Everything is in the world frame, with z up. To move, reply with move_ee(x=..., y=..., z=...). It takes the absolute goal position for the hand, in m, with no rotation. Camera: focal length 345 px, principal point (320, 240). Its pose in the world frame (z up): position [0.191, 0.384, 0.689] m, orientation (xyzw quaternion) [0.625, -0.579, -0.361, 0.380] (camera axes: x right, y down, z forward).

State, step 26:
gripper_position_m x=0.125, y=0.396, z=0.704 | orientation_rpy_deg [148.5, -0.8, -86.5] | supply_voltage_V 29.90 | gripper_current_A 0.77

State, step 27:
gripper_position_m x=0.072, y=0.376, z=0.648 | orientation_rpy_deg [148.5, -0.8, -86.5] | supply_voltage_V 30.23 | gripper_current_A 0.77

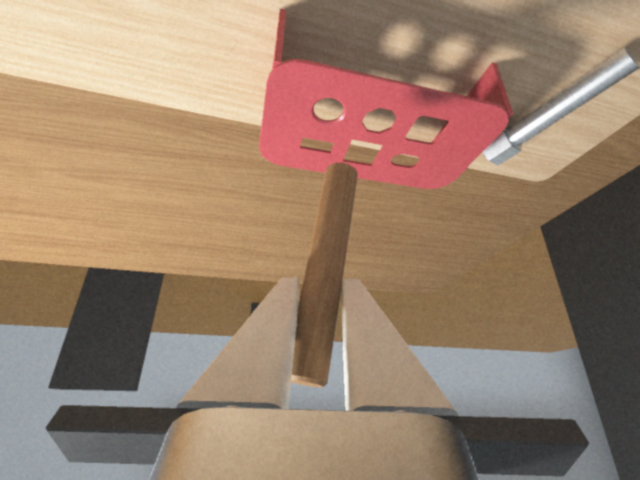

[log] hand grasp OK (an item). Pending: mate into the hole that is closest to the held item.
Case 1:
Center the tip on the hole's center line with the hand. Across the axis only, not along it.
move_ee(x=0.071, y=0.382, z=0.648)

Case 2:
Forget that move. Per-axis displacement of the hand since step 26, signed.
x=-0.053, y=-0.020, z=-0.056

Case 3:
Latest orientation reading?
[148.5, -0.8, -86.5]

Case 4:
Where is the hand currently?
x=0.072, y=0.376, z=0.648
